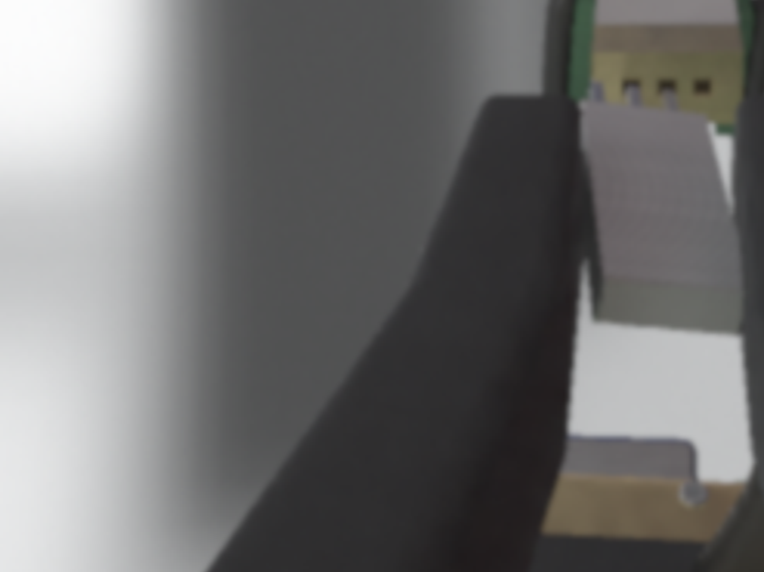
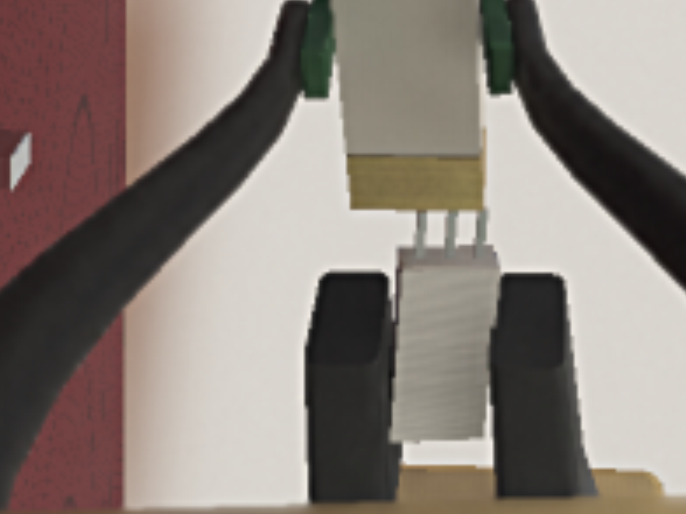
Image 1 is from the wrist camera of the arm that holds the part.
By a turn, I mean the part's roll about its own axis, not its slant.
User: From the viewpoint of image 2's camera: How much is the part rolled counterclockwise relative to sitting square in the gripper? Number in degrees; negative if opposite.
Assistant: 12.0
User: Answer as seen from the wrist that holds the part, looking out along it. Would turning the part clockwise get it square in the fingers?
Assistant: No
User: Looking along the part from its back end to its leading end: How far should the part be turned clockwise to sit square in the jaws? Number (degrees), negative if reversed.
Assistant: -12.0
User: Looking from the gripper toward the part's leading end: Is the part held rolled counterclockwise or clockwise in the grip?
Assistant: Clockwise
